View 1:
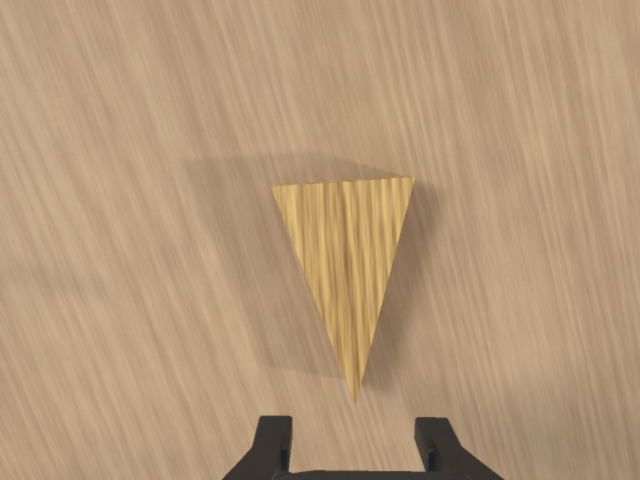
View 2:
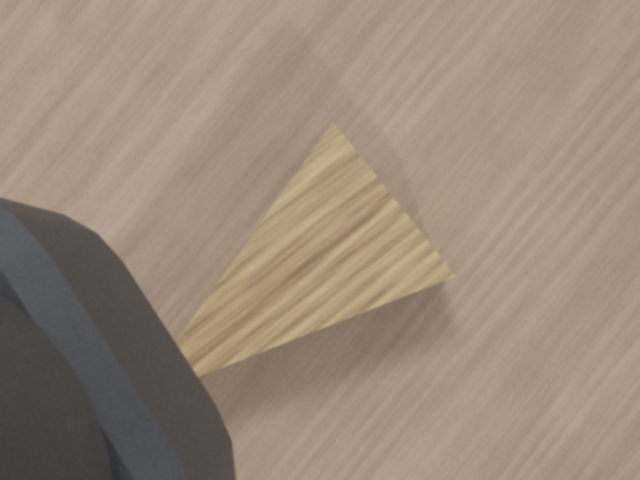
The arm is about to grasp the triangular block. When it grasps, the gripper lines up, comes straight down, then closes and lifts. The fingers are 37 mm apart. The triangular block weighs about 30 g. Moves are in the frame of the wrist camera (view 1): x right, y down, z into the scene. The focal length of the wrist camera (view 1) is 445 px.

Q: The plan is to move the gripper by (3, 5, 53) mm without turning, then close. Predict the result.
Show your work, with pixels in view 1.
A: Open fingertips: (306, 385) and (394, 386)
Their height above the table: 12 mm
Way in: clear.
The fingers overlap it by 9 mm from their tips.
Width at the pads: 3 mm
Once gripped, the pads press on it about 15° from head-on.
Weight: about 30 g
Center of mass: (345, 255), 56 mm horizontally from the middle of where it's gripped
The pads can hold that.
Answer: It's held firmly, and lifts cleanly.

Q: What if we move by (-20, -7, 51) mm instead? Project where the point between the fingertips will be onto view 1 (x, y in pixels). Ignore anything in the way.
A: (297, 358)
